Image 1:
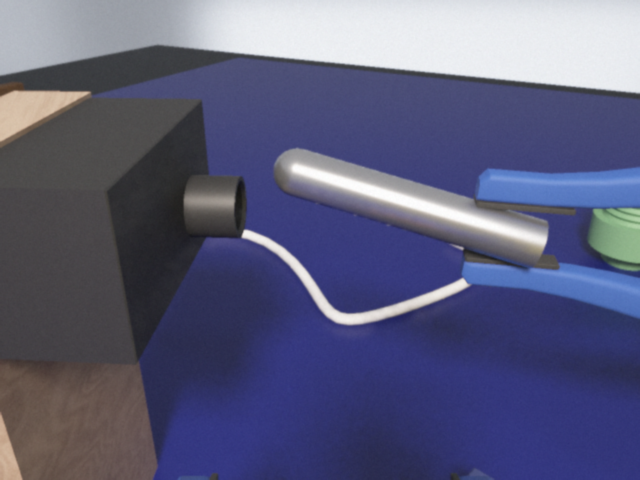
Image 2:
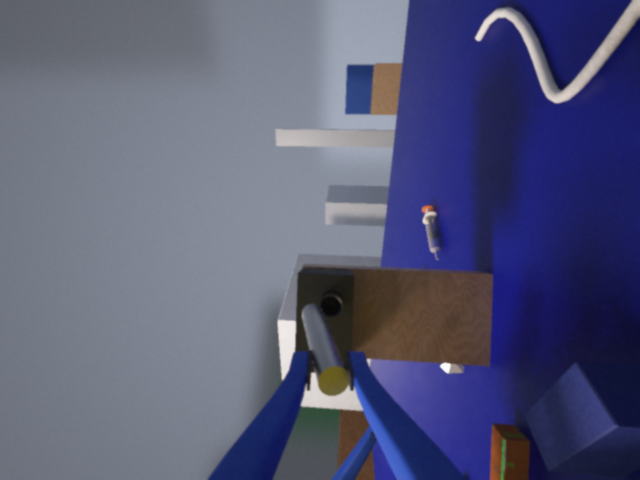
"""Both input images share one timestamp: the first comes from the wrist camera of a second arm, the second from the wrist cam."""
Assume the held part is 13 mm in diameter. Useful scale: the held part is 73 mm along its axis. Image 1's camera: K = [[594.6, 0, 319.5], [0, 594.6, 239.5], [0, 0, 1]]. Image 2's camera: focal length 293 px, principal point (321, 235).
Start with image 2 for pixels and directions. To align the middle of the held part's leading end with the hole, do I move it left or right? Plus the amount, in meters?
Right, 0.013 m

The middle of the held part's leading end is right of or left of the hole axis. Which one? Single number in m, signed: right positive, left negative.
-0.013

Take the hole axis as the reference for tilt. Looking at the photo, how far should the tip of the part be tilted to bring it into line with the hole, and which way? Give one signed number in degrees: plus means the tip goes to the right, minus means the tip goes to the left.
13°

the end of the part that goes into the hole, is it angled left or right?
left

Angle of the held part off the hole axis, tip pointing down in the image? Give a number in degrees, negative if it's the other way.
-8

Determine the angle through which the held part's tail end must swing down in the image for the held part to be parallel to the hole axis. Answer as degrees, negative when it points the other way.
-8
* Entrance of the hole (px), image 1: (240, 207)
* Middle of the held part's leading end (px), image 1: (274, 166)
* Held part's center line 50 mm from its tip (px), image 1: (453, 219)
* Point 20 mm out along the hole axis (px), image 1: (310, 209)
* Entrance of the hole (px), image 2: (331, 306)
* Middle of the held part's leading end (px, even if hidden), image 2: (311, 310)
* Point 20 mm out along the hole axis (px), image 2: (330, 314)
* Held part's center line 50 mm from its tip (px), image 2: (324, 351)
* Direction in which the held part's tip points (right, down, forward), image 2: [-0.16, -0.14, 0.98]
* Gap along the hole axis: 0.010 m
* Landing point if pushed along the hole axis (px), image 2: (312, 306)
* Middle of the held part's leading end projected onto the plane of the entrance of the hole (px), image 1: (237, 165)

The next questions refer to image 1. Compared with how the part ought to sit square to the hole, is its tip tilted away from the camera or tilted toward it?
Away from the camera

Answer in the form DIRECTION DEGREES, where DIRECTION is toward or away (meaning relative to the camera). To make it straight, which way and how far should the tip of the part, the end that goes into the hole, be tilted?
toward 2

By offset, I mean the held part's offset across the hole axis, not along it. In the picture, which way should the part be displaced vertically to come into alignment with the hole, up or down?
Down

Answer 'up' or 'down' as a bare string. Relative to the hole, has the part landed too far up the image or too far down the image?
up

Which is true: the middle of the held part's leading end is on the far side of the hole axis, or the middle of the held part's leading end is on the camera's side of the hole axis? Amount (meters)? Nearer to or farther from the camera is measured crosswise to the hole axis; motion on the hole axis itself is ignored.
Camera's side, 0.005 m
